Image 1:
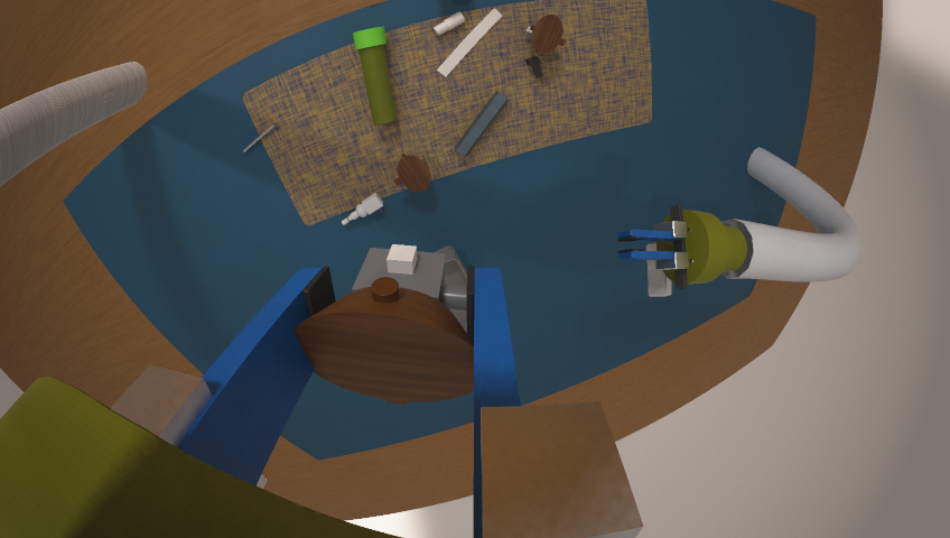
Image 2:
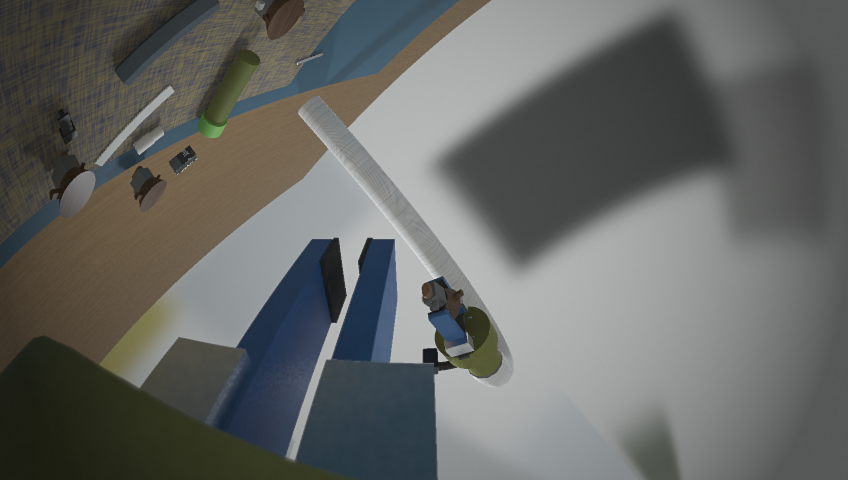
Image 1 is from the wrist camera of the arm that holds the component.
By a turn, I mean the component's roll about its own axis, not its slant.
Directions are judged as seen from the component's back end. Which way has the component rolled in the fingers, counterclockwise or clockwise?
clockwise
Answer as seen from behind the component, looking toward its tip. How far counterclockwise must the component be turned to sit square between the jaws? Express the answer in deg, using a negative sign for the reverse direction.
5
